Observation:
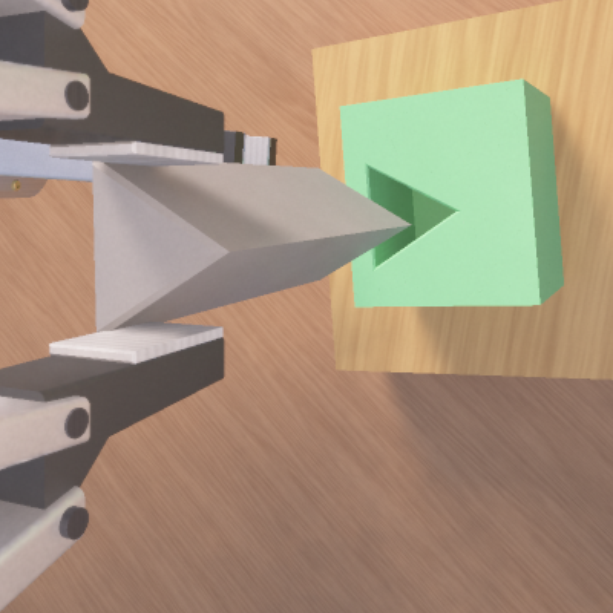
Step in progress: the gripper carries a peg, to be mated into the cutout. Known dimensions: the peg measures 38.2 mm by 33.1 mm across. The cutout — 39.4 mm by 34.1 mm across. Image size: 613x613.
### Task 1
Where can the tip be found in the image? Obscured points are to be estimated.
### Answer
(350, 224)
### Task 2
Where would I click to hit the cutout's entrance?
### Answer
(398, 215)
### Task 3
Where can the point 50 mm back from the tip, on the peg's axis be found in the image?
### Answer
(275, 233)
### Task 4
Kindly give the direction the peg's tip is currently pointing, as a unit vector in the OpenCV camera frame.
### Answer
[0.42, -0.03, 0.91]
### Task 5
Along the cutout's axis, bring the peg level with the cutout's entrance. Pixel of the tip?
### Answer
(390, 219)
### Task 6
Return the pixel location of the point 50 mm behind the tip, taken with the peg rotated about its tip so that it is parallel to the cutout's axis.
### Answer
(271, 233)
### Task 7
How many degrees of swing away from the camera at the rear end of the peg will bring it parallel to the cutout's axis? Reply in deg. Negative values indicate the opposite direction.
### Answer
1
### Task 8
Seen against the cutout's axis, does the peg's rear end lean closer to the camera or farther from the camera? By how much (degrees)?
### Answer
closer, 1°
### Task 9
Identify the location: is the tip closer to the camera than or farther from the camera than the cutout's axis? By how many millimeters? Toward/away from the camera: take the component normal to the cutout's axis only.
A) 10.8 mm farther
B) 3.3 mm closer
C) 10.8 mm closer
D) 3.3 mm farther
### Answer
D
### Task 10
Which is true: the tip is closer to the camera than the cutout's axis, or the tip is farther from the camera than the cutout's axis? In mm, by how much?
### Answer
farther, 3.3 mm
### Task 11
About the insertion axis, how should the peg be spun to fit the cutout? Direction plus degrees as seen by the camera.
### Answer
CCW 4°
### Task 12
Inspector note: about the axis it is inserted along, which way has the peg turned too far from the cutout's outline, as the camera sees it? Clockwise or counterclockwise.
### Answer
clockwise
